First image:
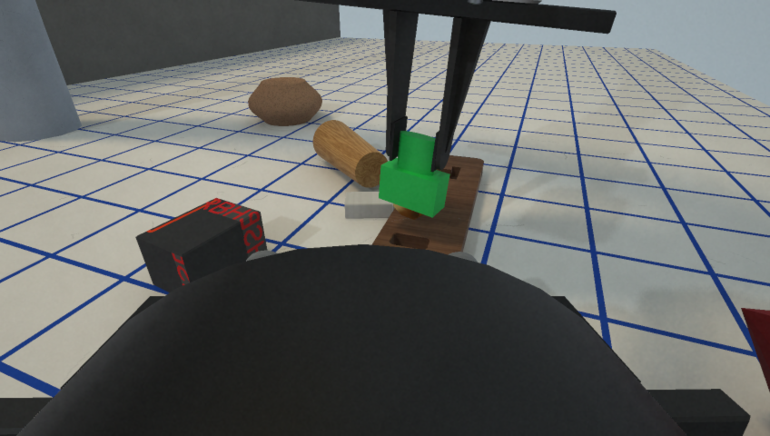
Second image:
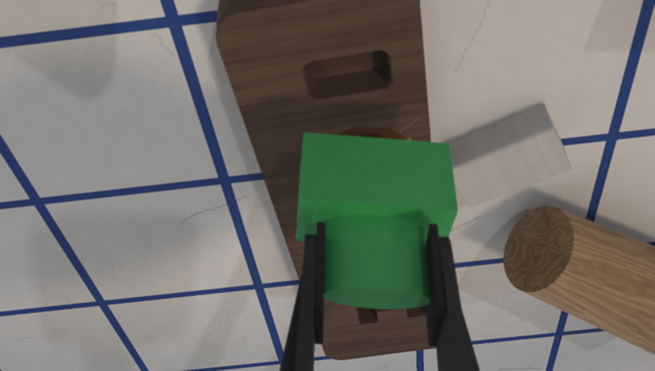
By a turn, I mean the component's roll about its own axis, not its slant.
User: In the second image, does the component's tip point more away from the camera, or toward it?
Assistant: Away

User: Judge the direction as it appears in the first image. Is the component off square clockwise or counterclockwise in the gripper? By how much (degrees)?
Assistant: Clockwise, 5°
